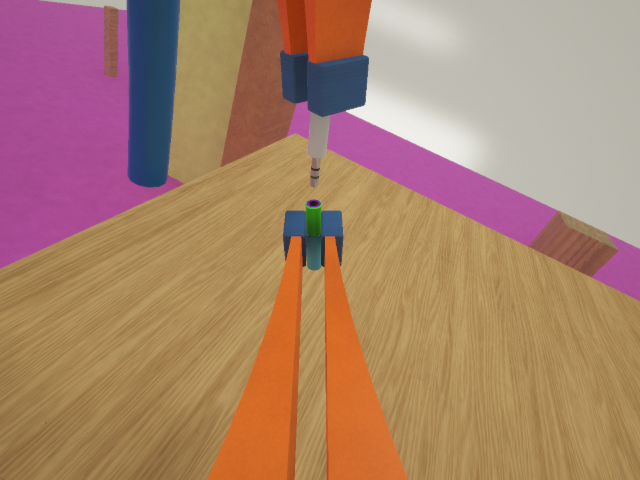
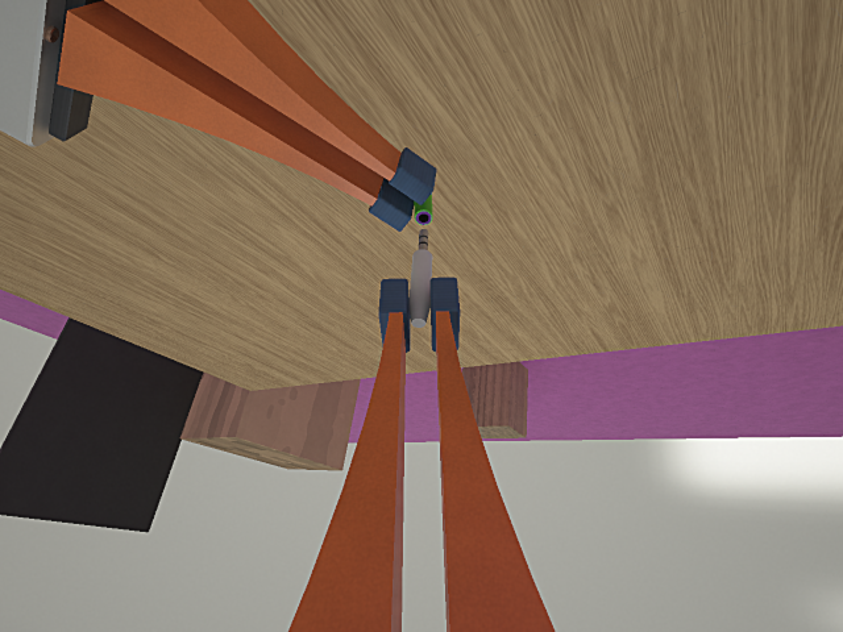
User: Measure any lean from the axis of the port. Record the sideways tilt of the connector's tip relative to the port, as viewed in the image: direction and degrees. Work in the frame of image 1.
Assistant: Left, 5°
